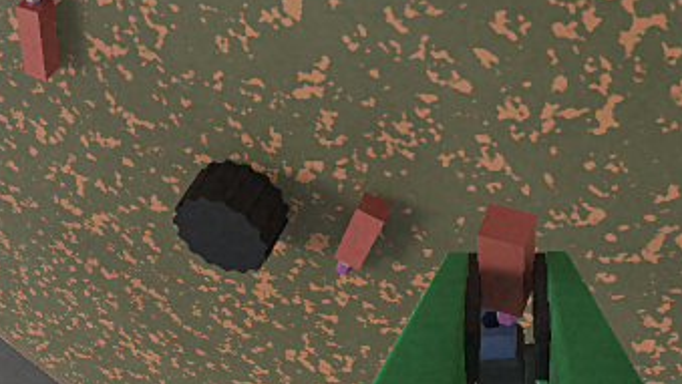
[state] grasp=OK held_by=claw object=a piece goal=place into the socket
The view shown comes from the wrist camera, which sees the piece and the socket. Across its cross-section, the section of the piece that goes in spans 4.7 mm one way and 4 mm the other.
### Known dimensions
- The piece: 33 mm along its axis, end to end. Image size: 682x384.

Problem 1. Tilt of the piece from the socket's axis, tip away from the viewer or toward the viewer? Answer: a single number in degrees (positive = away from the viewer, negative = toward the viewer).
6

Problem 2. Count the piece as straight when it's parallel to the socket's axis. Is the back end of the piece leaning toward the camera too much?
Yes

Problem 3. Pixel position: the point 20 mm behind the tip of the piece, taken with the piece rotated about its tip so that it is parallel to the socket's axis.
(496, 258)

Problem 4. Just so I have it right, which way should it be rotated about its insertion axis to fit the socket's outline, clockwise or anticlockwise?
Anticlockwise

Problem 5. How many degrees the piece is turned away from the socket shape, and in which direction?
19° clockwise

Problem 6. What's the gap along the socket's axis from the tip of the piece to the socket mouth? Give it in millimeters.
1 mm

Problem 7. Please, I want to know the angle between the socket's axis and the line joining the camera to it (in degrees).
34

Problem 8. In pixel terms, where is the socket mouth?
(491, 319)

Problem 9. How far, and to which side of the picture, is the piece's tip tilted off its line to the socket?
5° to the left

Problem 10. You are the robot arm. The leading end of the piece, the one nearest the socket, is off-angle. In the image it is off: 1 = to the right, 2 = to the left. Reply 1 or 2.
2

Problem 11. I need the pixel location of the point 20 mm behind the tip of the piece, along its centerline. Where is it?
(507, 265)

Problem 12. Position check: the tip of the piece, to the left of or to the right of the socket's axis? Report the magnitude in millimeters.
3 mm right

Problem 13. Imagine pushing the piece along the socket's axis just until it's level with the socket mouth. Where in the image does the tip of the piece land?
(507, 318)

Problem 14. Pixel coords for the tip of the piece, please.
(507, 317)
